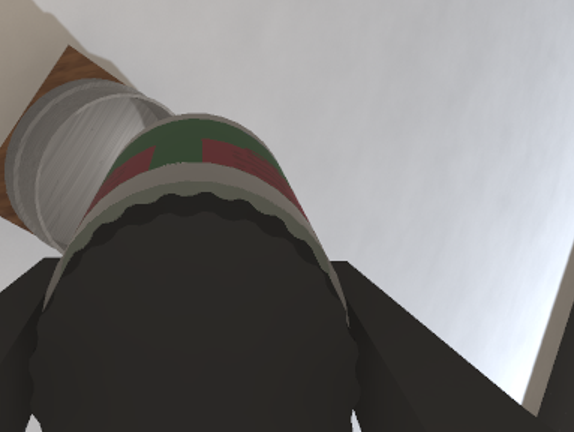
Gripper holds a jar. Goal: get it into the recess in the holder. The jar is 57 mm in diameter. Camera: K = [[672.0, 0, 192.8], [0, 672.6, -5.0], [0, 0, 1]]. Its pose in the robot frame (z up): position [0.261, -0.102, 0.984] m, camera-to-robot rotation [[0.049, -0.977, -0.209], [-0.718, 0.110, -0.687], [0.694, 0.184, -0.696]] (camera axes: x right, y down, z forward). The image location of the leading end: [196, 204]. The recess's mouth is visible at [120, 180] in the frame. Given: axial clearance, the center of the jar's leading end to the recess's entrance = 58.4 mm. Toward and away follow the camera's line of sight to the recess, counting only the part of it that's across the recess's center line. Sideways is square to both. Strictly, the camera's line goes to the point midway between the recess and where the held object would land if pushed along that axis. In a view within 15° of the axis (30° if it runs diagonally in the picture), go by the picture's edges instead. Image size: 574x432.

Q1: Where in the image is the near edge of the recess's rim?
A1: [52, 142]
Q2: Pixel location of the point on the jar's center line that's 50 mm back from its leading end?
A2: [195, 266]
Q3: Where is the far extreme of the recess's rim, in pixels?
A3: [181, 214]
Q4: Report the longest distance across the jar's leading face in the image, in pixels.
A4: 173 px
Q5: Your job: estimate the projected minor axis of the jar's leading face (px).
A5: 170 px
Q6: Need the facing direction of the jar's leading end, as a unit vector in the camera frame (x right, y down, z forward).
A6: [0.01, 0.02, 1.00]
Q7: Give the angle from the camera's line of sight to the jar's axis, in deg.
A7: 16 degrees
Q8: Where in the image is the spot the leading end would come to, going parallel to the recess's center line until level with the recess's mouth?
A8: [119, 163]
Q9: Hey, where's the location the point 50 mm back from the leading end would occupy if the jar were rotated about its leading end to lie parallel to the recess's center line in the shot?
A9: [299, 260]
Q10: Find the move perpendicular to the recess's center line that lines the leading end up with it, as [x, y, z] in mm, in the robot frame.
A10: [-6.6, 0.4, 1.3]
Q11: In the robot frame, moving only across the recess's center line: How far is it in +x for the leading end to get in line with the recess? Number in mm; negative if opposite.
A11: -6.6
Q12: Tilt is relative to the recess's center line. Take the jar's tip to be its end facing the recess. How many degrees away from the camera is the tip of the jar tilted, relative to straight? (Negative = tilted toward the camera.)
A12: 27°
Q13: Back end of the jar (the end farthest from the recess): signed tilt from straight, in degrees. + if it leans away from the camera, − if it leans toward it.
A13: -27°
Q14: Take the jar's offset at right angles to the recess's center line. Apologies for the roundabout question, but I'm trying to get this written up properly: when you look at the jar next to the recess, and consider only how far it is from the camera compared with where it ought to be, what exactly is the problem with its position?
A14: It's too close to the camera
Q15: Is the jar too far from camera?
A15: No
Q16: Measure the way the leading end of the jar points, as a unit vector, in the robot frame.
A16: [-0.23, -0.69, -0.69]
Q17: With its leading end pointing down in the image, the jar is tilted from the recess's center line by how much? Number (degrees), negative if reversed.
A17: -15
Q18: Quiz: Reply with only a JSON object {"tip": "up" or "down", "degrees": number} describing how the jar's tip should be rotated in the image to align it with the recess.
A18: {"tip": "down", "degrees": 15}
